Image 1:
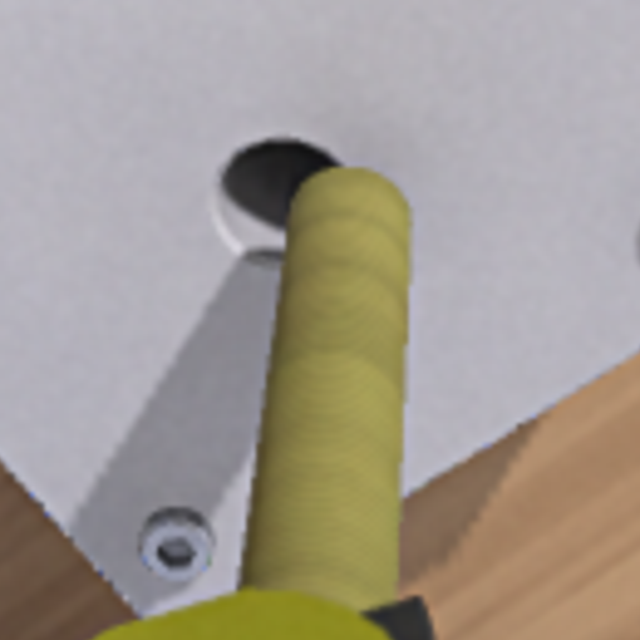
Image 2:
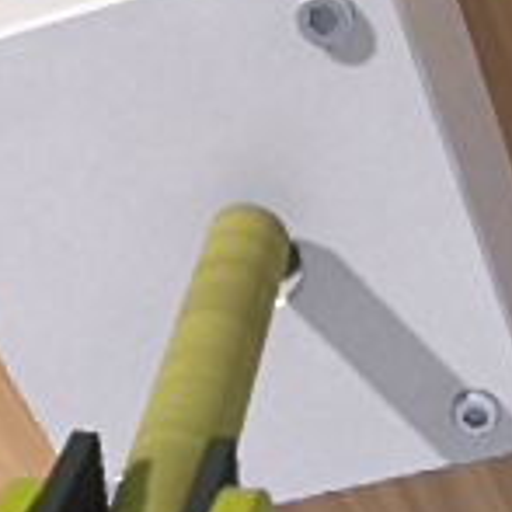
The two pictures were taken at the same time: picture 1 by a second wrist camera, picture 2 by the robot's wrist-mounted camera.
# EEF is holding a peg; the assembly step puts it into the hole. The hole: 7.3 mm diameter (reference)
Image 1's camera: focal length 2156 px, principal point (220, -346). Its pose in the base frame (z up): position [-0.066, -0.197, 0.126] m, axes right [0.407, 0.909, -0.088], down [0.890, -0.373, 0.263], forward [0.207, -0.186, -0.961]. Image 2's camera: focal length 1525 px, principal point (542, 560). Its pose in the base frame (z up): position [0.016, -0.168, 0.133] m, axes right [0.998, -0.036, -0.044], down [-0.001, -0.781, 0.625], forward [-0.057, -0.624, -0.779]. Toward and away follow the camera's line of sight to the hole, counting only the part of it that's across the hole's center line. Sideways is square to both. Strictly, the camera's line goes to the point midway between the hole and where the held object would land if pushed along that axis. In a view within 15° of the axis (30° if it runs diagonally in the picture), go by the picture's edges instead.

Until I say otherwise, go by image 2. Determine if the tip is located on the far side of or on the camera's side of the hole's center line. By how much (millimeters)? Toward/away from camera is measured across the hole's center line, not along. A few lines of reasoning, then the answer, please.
Image 2: tip at (250, 235), hole at (256, 264)
Image 1: tip at (351, 210), hole at (284, 204)
Let g be the gap along the axis, d the offset away from image 2's camera, and s the offset to the right in image 2
s ≈ -1.3 mm
In image 2 it looks -2.0 mm out along the axis: 0.51 g + 0.86 d + 0.01 s = -2.0
In image 1 it looks 3.5 mm across the axis (right is positive): -1.0 d + 0.03 s = 3.5
Solving: g = 2.1 mm, d = -3.5 mm
=> 3.5 mm to the camera's side

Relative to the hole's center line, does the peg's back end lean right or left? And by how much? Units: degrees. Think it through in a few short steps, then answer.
Tip at (250, 235)
30 mm back along its center line: (180, 465)
If it were straight, that would be at (160, 451)
The difference has a component of 23.9 px right
At about 16.15 px/mm, that's 23.9 / 16.15 = 1.5 mm
Its back end leans asin(1.5 / 30) = 3° that way, so its tip points left
=> 3° right

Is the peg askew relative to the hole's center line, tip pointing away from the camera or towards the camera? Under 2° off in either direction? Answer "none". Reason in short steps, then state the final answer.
If it were straight, the peg would be seen about 30° from end-on
It's seen about 31° from end-on
Its back end leans 31 - 30 = 1° away from the camera, so its tip points towards the camera
=> none
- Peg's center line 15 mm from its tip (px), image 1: (335, 390)
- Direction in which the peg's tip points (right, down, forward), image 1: [0.11, -0.31, 0.94]
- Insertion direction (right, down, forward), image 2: [0.04, -0.63, 0.78]
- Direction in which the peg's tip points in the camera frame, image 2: [0.01, -0.65, 0.76]
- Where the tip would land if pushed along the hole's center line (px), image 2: (256, 222)
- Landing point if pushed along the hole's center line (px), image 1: (352, 190)

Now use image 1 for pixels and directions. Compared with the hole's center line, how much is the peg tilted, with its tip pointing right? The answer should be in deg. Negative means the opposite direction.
1

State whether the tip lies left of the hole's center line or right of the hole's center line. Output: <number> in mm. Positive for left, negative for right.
-3.6

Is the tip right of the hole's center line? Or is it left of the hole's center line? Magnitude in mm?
3.6 mm right
